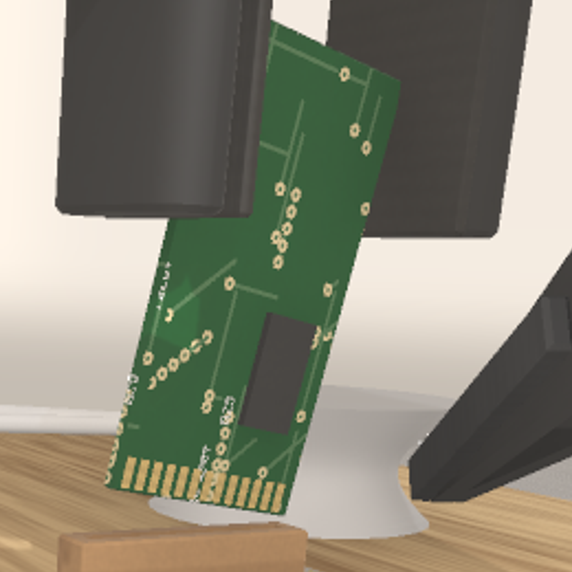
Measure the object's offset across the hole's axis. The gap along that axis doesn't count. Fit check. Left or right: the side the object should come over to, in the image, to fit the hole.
Left
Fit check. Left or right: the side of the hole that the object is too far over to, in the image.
Right
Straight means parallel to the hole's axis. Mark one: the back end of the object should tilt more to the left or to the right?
left
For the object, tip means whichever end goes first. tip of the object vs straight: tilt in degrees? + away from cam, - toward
-4°
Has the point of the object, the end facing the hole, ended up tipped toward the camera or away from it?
Toward the camera
